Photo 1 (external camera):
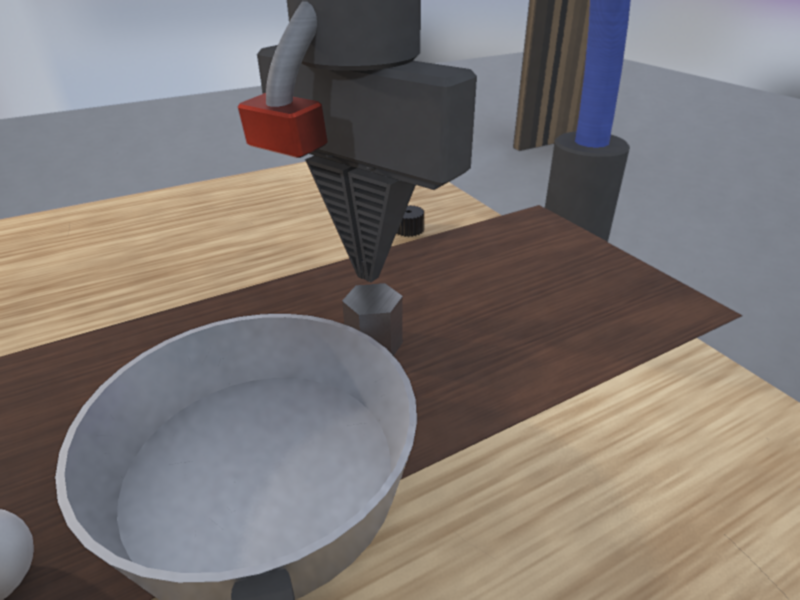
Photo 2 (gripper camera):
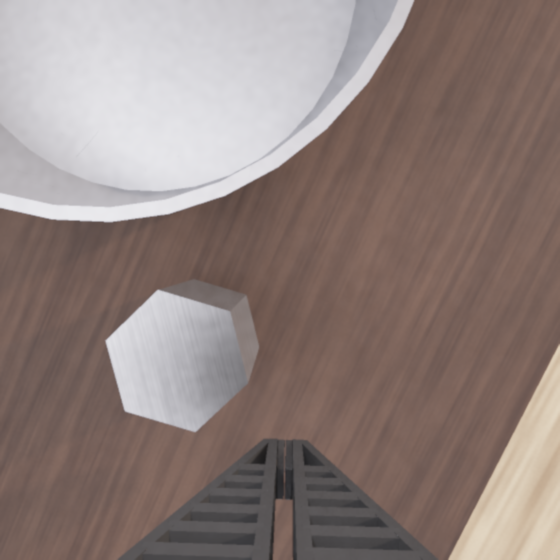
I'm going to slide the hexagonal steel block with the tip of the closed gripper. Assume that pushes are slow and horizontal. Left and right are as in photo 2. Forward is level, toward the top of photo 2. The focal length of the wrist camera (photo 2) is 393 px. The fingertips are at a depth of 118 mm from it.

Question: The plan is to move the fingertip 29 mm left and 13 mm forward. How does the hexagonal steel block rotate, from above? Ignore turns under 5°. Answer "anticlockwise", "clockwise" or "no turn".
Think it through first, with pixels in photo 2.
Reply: The push goes from (284, 453) to (189, 411).
In photo 2, it goes mostly left.
The center of mass is at (194, 344). Projected to the push's height, it's at (186, 352).
The push's line passes below the center of mass.
Pushing left, below the center of mass, turns it clockwise.
Answer: clockwise

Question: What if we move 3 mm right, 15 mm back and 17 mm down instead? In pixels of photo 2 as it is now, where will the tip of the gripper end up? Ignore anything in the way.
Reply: (294, 469)
